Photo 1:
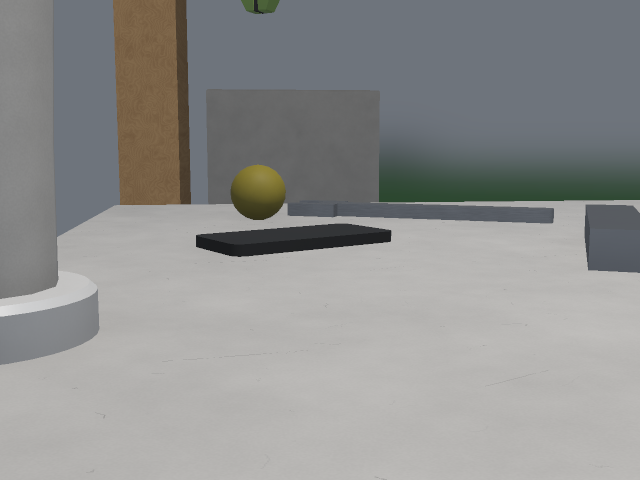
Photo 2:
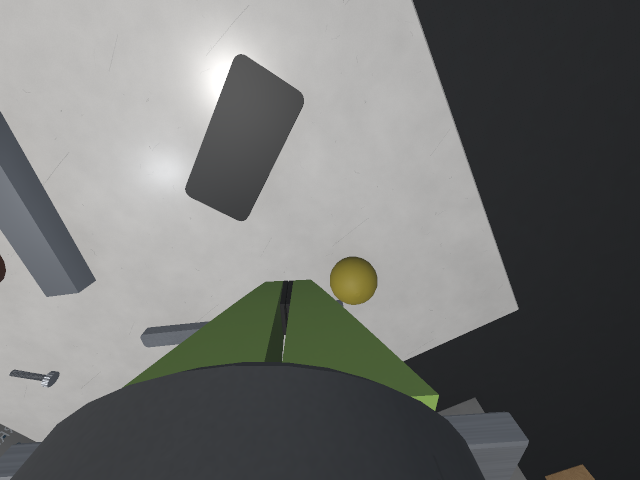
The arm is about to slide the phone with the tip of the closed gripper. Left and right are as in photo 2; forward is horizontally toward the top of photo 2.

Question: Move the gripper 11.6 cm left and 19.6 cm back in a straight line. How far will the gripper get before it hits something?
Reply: All the way
